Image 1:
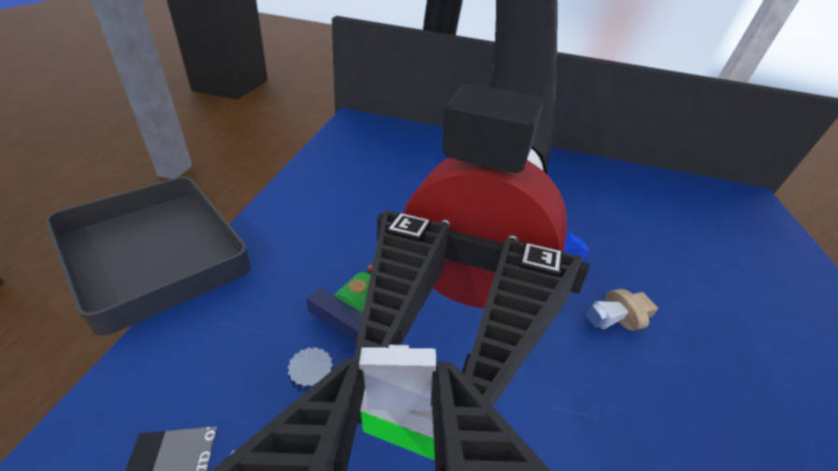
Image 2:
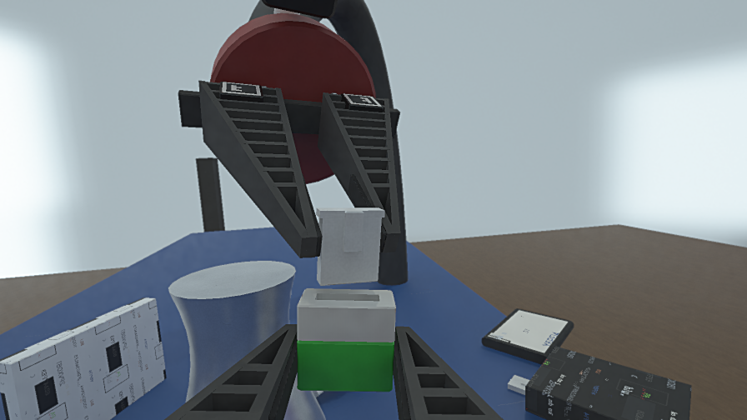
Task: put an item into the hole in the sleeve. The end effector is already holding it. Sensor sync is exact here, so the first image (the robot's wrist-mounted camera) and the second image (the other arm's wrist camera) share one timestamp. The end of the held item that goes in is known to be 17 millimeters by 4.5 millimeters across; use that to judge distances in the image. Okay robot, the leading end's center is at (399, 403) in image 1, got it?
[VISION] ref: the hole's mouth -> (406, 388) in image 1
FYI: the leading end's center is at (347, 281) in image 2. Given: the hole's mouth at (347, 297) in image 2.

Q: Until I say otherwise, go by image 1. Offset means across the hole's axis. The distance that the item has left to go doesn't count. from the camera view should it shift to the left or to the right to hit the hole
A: to the right

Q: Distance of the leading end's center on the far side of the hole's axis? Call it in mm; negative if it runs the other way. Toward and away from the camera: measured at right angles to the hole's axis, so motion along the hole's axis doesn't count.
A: -5.8

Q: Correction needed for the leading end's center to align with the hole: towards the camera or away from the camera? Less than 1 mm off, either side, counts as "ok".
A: away

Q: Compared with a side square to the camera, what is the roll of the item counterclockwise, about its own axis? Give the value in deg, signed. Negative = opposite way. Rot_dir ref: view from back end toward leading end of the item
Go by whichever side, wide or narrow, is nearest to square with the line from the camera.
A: -4

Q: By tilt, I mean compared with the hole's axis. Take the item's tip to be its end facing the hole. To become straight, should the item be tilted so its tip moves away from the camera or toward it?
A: It should be tilted so its tip moves away from the camera.

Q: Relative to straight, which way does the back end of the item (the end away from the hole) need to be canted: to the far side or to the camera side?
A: Camera side

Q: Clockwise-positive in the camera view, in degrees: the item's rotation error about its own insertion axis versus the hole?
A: -20°

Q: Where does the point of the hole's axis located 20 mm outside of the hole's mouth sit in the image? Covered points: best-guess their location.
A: (406, 347)

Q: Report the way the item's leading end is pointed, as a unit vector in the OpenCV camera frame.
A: [-0.01, 0.80, 0.60]

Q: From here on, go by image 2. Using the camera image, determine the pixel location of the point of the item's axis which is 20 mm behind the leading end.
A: (350, 213)

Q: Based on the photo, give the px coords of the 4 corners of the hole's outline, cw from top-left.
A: (317, 293), (378, 294), (379, 301), (314, 299)

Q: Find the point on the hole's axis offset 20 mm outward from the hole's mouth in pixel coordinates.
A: (349, 224)

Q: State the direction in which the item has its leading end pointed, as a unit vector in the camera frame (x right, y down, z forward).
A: [-0.06, 0.99, 0.16]

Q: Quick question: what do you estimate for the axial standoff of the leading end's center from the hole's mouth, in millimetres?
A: 2.4 mm

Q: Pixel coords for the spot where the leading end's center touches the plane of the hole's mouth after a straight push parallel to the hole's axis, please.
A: (347, 289)

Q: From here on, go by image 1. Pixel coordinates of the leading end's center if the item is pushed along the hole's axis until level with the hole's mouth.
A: (399, 407)
